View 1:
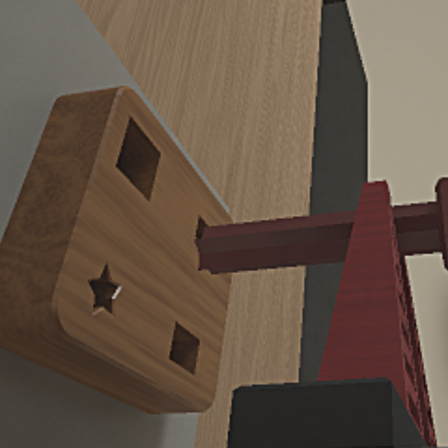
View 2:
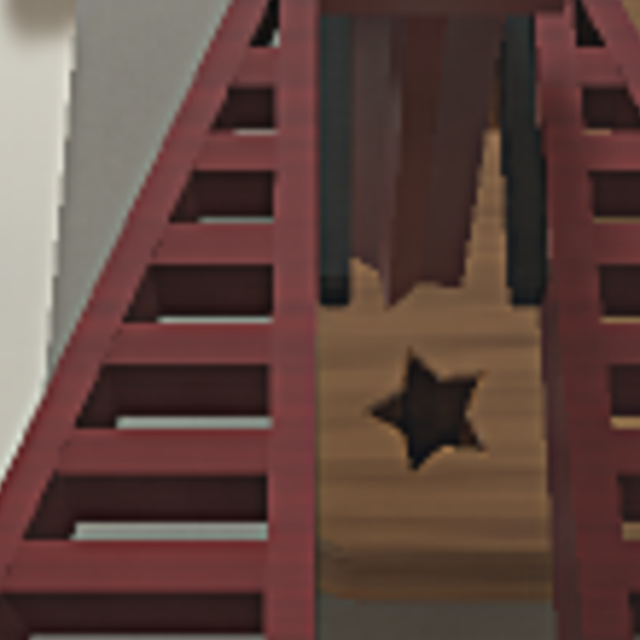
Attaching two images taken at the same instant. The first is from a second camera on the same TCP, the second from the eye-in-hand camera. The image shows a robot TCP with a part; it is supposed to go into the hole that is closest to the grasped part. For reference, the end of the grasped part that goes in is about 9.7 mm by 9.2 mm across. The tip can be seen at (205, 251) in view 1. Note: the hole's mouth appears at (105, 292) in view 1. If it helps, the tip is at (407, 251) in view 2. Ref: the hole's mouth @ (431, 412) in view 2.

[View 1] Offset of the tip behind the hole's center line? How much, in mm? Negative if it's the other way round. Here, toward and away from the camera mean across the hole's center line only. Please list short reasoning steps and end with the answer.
View 1: tip at (205, 251), hole at (105, 292)
View 2: tip at (407, 251), hole at (431, 412)
Let g be the gap along the axis, d the offset away from view 1's camera, and s the offset downward in view 1
s ≈ -6.3 mm
In view 1 it looks 18.2 mm out along the axis: 0.83 g + 0.56 d + 0.02 s = 18.2
In view 2 it looks -3.8 mm across the axis (right is positive): 0.78 d + 0.63 s = -3.8
Solving: g = 21.9 mm, d = 0.2 mm
So: 0.2

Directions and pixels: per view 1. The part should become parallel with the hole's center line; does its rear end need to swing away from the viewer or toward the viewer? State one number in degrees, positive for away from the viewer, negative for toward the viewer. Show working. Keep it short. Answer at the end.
If it were straight, the part would be seen about 65° from end-on
It's seen about 65° from end-on
Its rear end leans 65 - 65 = 0°
So: 0

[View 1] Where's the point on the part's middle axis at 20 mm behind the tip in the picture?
(303, 241)

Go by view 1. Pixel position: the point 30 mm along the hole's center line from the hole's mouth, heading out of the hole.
(245, 281)

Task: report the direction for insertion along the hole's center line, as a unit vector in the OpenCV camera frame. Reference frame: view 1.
[-0.98, 0.09, 0.18]

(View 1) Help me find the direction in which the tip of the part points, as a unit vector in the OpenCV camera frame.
[-0.98, 0.11, 0.17]

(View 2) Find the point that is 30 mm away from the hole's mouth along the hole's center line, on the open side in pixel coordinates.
(451, 284)

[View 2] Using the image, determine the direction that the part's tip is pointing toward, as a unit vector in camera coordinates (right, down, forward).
[0.00, 0.52, 0.85]

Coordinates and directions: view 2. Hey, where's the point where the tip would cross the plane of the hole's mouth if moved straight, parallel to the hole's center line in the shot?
(397, 347)

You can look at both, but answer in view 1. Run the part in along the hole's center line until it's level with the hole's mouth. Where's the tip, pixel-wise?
(104, 260)

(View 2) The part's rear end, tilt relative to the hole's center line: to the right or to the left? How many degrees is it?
0°

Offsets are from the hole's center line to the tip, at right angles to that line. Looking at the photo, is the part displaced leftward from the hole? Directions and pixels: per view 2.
Yes

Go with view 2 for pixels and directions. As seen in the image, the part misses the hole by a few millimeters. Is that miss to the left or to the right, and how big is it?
To the left, 3.6 mm
